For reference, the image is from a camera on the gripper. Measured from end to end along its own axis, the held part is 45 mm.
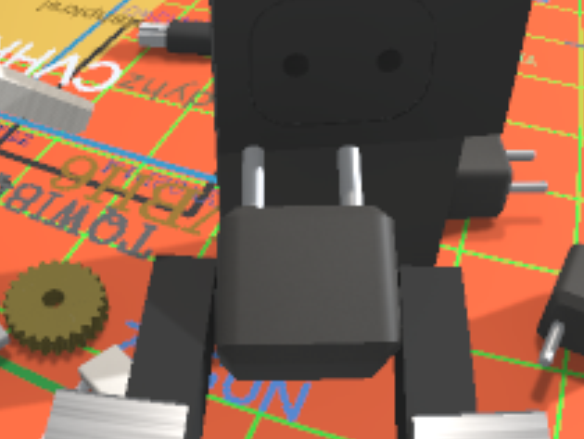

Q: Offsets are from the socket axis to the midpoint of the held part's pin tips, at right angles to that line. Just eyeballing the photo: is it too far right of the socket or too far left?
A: It's too far left.
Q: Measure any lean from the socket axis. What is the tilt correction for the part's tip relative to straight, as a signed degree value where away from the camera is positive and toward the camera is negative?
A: +22°
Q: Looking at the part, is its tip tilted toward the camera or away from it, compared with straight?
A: toward
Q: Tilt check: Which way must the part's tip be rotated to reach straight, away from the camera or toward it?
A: The tip must be rotated 22° away from the camera.
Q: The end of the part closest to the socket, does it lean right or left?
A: It leans right.
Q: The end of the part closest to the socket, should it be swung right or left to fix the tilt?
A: It should be swung left.
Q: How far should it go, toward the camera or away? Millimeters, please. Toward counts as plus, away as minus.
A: +12.2 mm
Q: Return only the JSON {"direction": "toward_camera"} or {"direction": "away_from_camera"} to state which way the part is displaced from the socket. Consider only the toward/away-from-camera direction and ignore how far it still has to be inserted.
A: {"direction": "away_from_camera"}
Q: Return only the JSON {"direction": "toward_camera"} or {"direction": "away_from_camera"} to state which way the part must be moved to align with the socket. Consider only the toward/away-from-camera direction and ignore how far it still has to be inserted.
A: {"direction": "toward_camera"}
